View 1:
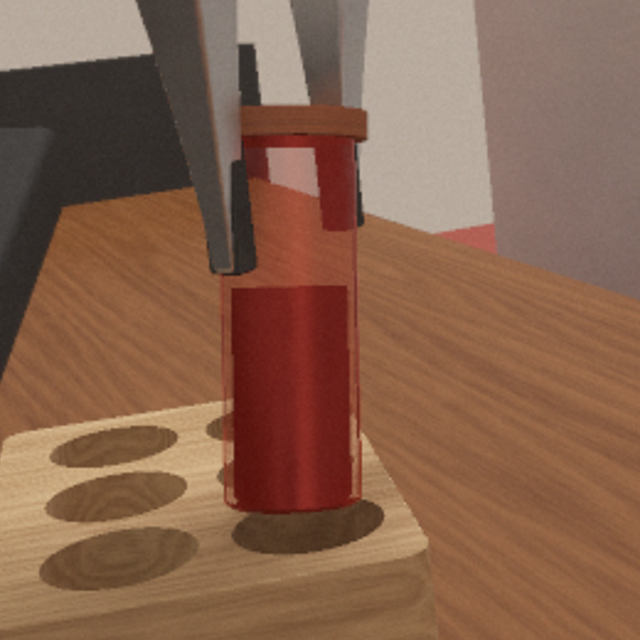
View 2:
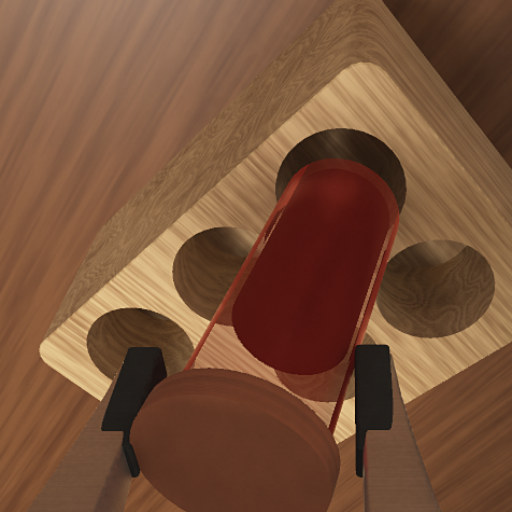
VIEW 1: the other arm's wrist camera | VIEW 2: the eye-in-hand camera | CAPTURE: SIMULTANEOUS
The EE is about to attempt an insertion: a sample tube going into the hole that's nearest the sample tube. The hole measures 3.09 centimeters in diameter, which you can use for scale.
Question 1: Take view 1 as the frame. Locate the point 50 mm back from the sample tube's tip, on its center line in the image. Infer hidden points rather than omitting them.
(288, 256)
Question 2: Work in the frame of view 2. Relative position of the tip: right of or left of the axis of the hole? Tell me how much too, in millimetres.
right, 0.2 mm
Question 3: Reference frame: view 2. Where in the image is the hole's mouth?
(340, 192)
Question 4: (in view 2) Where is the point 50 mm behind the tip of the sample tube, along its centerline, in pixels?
(281, 350)
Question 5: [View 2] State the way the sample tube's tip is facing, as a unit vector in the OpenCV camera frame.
[0.25, -0.67, 0.70]
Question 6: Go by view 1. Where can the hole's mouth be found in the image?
(308, 524)
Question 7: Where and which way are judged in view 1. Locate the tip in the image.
(293, 504)
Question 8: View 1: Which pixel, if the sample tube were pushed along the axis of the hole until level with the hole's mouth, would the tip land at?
(295, 523)
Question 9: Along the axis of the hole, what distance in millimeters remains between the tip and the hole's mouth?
4.0 mm
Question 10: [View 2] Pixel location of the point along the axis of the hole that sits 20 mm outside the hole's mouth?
(339, 235)
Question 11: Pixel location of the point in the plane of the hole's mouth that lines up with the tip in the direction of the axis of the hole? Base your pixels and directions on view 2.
(341, 203)
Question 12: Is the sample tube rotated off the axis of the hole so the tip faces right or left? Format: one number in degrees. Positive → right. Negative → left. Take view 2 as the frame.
12
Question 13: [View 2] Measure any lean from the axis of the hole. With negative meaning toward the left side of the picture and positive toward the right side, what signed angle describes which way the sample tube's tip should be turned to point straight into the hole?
-12°
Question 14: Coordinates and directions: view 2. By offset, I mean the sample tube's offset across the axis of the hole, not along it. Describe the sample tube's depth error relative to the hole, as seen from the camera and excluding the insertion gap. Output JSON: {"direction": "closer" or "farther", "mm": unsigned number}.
{"direction": "farther", "mm": 3.0}
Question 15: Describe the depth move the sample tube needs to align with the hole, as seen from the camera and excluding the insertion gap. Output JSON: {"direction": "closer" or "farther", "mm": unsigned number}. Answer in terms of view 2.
{"direction": "closer", "mm": 3.0}
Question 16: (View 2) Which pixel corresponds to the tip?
(341, 211)
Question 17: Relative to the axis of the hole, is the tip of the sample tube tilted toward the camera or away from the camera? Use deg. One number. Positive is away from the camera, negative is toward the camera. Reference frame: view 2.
-2
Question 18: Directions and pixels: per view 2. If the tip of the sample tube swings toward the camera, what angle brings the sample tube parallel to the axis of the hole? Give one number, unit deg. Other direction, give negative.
-2
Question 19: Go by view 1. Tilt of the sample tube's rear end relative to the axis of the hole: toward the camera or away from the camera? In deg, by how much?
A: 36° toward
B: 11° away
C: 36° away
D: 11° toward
B
